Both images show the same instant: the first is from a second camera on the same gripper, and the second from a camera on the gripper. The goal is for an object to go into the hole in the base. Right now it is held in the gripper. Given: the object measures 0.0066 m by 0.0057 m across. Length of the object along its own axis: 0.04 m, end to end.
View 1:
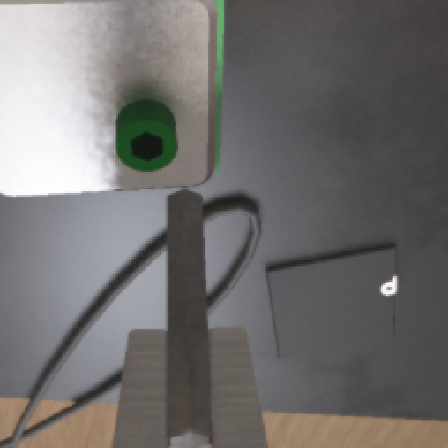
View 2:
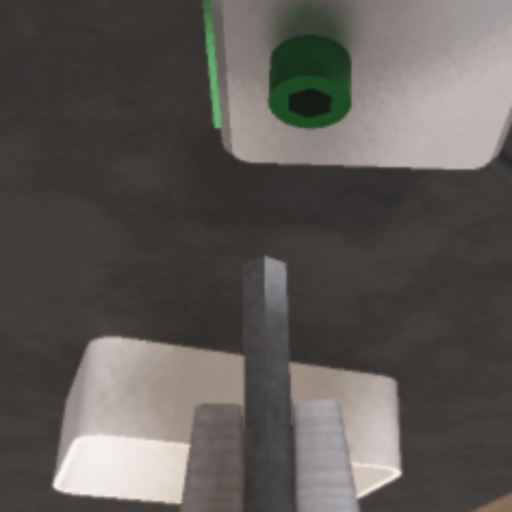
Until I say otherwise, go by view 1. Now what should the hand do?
Tilt the object's rear end 3 degrees to the right and 11 degrees toward the viewer, pivoting on its leading end. Shift the object 5.9 mm to the left and 5.9 mm away from the viewer. Then push it straight in.
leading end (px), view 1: (184, 199)
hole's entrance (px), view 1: (147, 146)
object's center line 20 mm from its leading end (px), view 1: (187, 306)
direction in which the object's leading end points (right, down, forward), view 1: [-0.06, -0.77, 0.64]
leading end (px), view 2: (264, 268)
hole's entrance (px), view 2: (309, 103)
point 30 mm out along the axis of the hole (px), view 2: (307, 290)
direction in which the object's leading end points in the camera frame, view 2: [-0.06, -0.77, 0.64]
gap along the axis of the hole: 23.9 mm
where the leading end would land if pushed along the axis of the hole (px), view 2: (270, 127)
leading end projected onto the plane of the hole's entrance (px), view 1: (175, 119)

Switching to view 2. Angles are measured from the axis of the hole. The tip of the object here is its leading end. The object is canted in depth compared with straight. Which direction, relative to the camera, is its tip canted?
Away from the camera

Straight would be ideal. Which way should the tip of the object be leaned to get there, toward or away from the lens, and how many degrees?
Toward the lens, 11°
